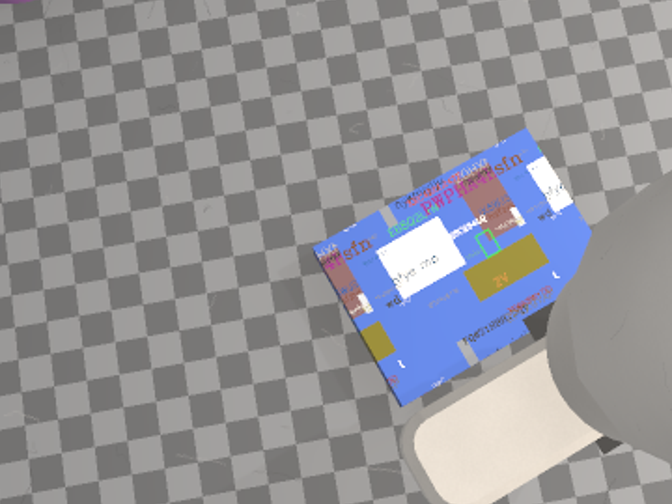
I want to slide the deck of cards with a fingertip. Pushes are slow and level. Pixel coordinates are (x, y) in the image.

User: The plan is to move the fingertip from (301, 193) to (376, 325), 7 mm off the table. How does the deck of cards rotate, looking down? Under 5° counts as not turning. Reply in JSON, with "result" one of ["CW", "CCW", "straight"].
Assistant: {"result": "CCW"}
